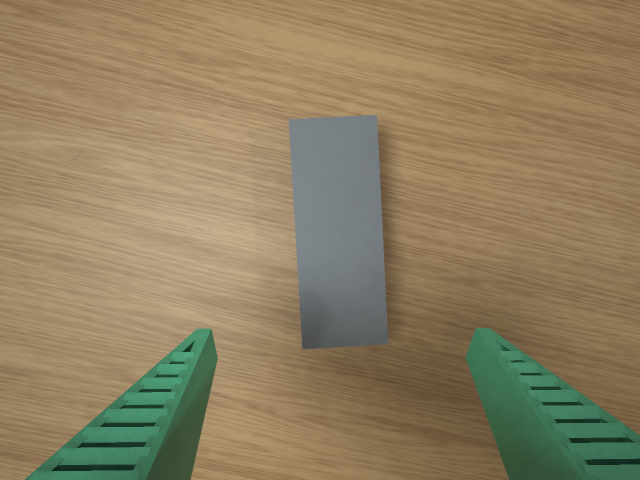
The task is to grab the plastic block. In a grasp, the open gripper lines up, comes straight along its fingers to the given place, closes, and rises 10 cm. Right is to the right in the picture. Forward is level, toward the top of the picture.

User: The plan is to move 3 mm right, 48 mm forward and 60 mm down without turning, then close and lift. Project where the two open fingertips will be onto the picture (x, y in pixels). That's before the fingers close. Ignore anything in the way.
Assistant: (253, 212) and (425, 213)

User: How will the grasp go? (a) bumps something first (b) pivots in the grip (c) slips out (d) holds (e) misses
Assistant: d
